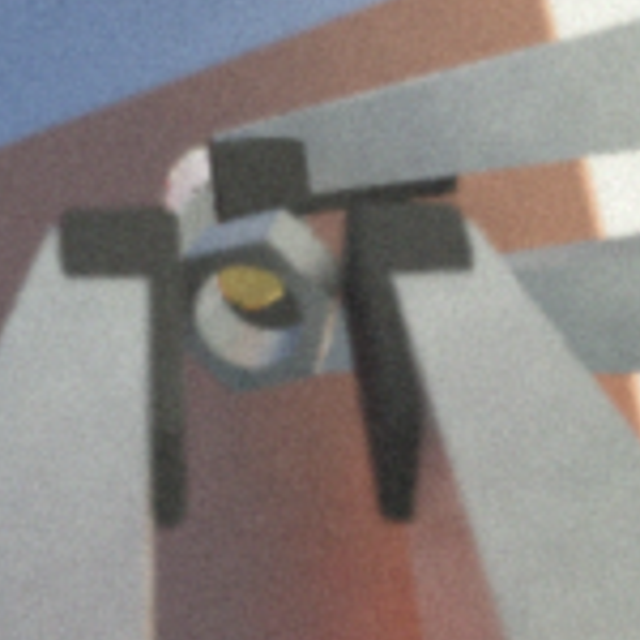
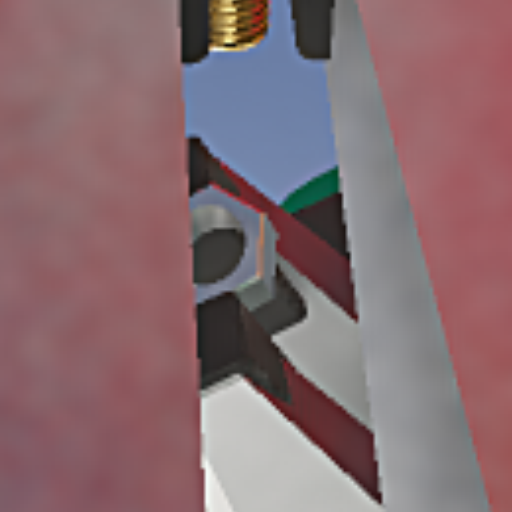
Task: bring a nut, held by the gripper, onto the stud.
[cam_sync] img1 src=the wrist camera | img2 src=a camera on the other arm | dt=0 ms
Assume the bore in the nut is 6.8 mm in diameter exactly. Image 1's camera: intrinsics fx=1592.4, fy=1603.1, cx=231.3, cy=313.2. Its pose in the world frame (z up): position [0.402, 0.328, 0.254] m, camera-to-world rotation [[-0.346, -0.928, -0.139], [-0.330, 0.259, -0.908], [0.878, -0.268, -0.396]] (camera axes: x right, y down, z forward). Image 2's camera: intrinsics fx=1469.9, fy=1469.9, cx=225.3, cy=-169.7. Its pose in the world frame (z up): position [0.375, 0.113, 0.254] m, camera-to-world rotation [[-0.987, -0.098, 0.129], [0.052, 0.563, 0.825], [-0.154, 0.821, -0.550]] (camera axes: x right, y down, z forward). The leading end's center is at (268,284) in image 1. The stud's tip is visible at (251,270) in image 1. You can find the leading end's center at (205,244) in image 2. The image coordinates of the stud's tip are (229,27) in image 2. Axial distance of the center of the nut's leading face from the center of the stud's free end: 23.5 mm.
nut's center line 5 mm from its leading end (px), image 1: (249,317)
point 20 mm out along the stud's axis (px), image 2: (226,214)
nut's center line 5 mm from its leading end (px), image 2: (220,265)
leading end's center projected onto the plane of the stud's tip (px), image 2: (207,28)
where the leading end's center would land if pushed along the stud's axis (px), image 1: (249,250)

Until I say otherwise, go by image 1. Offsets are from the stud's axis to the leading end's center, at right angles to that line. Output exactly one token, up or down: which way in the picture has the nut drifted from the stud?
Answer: up

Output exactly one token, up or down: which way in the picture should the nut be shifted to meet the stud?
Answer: down

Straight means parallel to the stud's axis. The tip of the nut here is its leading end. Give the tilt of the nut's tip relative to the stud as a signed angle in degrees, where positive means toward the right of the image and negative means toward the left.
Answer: +17°

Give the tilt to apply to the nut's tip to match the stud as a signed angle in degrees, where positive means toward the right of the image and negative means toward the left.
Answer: -17°

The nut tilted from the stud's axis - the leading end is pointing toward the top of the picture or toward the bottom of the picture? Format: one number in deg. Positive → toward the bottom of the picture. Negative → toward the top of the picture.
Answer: -18

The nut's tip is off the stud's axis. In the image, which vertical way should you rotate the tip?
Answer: Down
